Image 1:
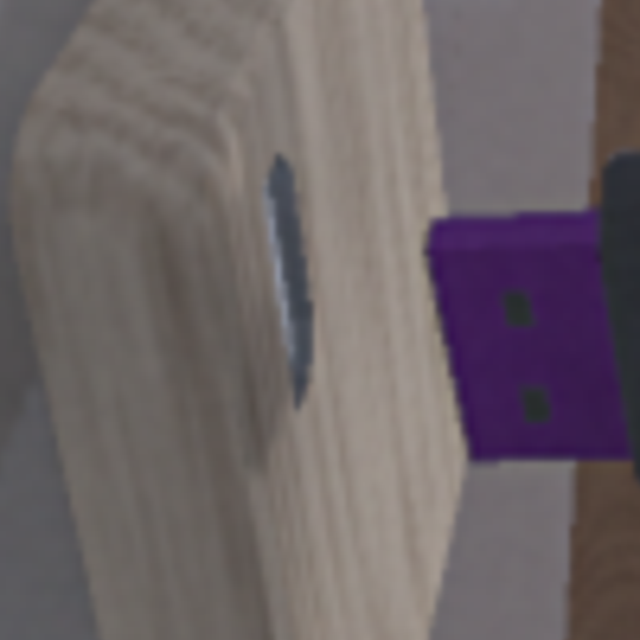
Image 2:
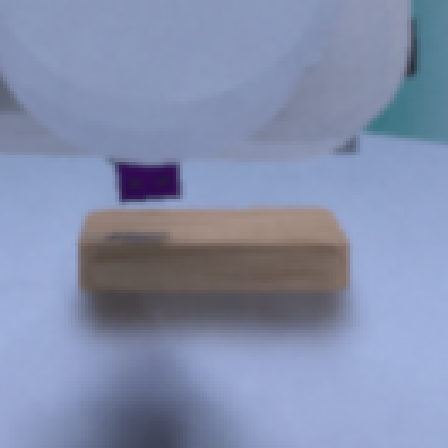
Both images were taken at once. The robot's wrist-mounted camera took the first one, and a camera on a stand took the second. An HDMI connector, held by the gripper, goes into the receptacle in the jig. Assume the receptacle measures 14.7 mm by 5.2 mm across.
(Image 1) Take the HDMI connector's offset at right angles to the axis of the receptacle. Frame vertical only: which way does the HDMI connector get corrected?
Toward the top
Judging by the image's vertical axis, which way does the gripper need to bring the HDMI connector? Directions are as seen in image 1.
Up
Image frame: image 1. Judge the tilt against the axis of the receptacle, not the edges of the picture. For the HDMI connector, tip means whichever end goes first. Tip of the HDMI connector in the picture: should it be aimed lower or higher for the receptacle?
higher
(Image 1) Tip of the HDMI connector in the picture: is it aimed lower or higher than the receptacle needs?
lower
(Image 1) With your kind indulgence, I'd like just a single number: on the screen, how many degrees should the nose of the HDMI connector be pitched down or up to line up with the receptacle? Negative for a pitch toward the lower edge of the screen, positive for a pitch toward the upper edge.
+5°
